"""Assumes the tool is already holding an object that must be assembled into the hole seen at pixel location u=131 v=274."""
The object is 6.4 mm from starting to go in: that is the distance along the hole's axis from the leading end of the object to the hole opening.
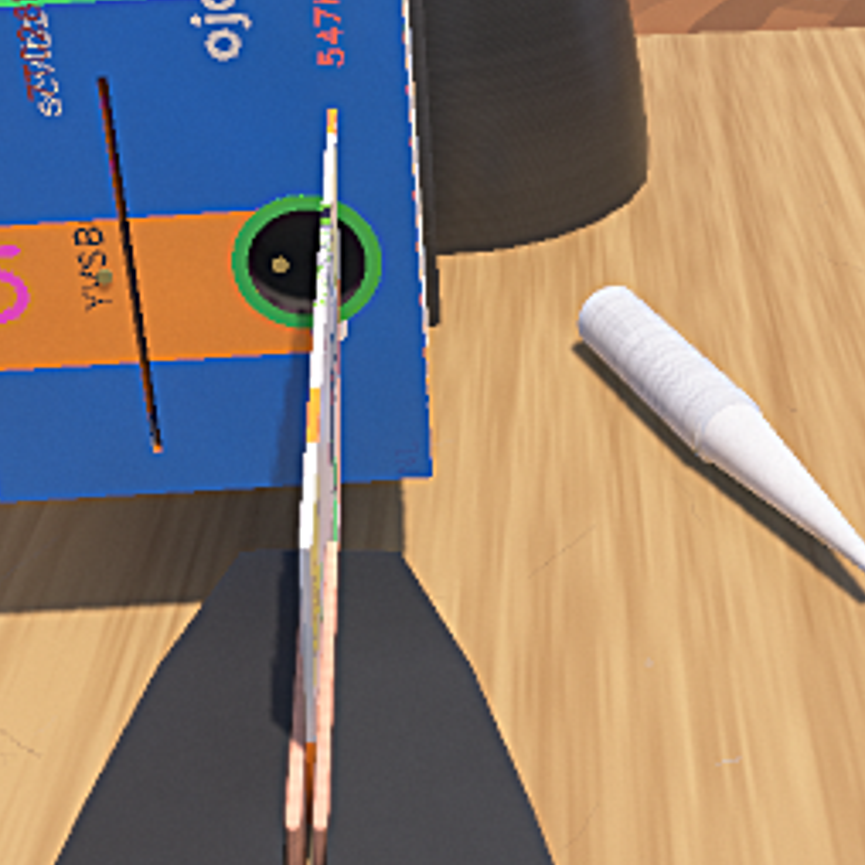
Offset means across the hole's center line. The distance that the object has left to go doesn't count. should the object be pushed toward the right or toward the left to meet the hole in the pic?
toward the left

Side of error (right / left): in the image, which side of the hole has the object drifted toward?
Right

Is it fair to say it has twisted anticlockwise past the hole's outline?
No

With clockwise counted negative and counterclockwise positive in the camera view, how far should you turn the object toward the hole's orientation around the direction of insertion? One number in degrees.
+4°

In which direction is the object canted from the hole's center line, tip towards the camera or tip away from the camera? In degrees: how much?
0°

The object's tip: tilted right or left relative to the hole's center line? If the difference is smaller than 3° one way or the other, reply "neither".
neither
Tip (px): [335, 307]
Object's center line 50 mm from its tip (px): [324, 548]
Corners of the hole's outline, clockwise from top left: [97, 84], [108, 83], [161, 444], [152, 445]
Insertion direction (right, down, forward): [0.00, -0.44, 0.90]
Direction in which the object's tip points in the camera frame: [0.00, -0.44, 0.90]
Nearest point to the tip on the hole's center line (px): [124, 297]
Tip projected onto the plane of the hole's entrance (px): [336, 284]
